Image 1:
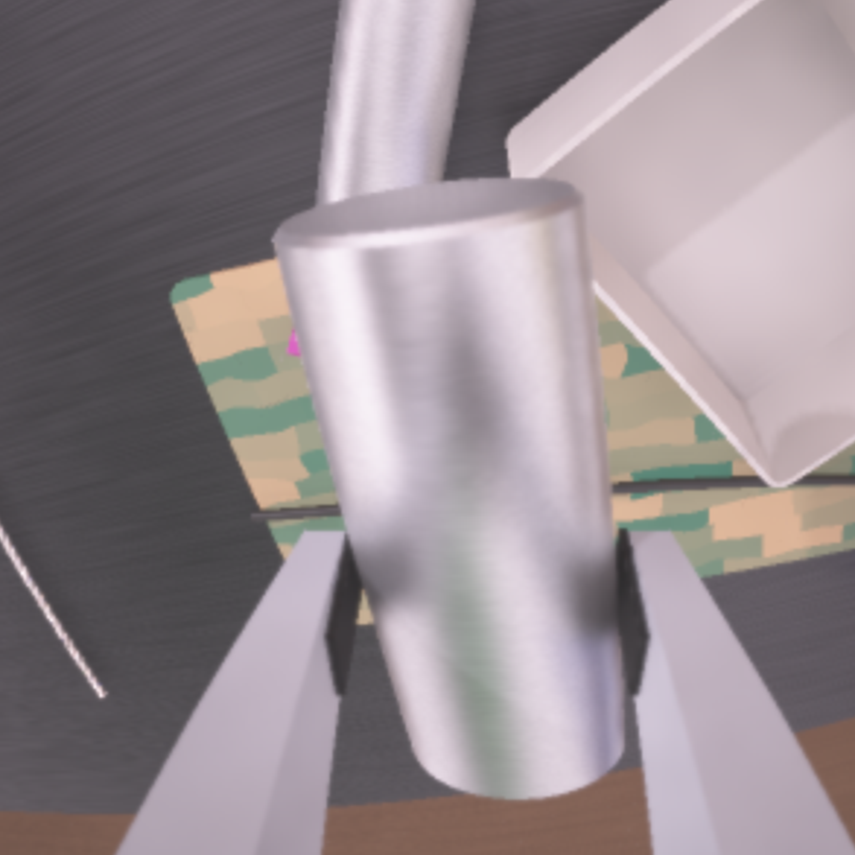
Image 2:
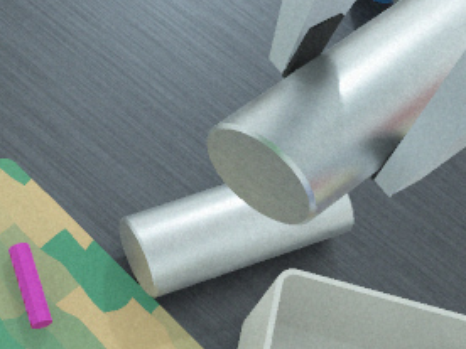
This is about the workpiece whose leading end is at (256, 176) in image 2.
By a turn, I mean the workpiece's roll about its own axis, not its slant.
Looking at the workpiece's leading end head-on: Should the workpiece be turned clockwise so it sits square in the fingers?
yes
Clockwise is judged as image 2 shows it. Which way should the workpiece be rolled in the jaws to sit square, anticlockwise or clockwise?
clockwise
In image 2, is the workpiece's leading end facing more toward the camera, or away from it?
toward
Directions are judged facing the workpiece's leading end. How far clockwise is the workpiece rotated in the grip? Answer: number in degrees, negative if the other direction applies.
-11
